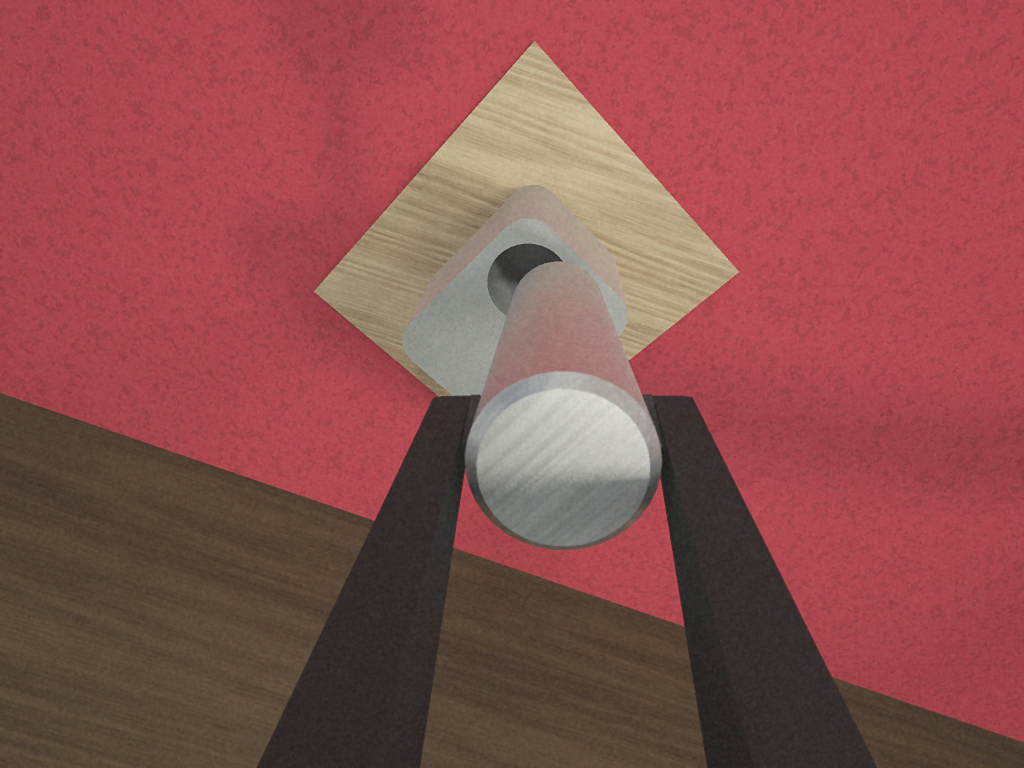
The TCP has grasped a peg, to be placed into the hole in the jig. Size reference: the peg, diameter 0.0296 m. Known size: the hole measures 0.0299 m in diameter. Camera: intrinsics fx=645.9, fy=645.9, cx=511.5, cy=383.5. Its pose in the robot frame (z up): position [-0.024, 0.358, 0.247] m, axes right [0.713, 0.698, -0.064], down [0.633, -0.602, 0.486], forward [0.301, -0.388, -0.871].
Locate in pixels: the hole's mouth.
(528, 283)
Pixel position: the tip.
(557, 306)
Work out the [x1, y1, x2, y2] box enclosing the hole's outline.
[487, 243, 569, 321]
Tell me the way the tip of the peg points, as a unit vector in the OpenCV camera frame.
[0.06, -0.31, 0.95]
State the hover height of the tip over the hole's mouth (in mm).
25.1 mm
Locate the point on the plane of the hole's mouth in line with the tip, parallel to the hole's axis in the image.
(557, 279)
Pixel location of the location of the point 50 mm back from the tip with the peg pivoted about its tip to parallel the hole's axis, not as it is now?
(556, 379)
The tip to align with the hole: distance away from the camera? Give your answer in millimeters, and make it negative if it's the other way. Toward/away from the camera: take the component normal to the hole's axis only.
2.2
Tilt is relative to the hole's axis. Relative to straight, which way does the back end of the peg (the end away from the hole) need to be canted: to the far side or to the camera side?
Far side
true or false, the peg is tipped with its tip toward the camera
false
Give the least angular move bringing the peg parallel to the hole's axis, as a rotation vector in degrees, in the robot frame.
[8, 7, 0]
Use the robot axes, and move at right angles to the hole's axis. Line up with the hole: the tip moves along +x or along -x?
-x
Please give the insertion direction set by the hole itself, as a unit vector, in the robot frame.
[0.00, 0.00, -1.00]
